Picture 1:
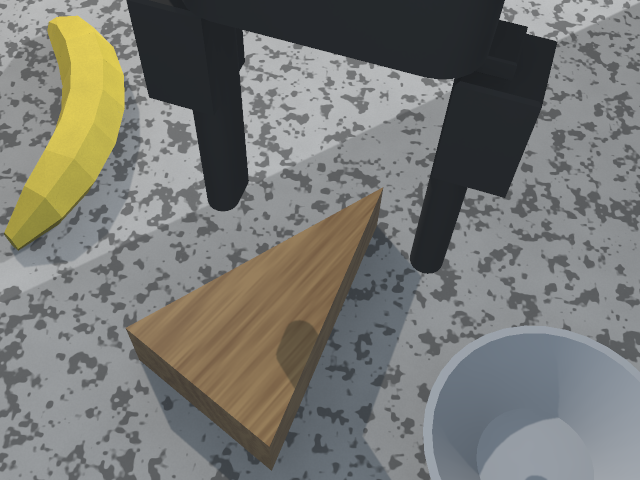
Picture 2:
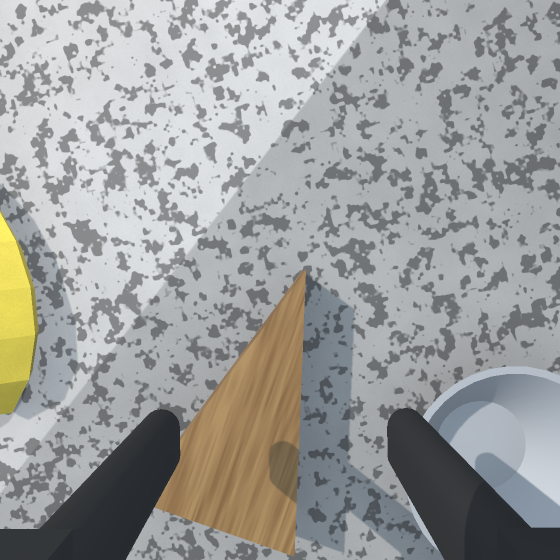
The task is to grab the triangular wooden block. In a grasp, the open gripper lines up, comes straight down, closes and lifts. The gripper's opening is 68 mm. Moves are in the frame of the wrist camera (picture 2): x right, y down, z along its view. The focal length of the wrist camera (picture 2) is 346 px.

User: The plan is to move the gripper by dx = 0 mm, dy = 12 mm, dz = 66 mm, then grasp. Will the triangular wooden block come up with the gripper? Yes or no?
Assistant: No
